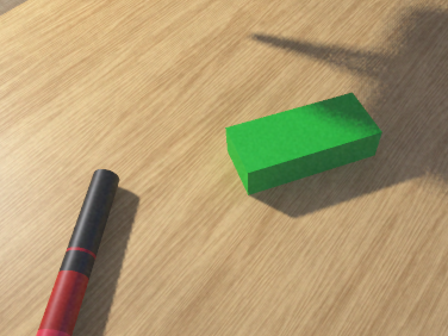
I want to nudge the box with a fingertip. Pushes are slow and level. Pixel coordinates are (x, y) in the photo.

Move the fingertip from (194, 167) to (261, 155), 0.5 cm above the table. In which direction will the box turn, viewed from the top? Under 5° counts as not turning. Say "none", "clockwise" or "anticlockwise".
none

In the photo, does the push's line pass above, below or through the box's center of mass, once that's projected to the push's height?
Through it

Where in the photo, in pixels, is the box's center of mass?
(302, 141)
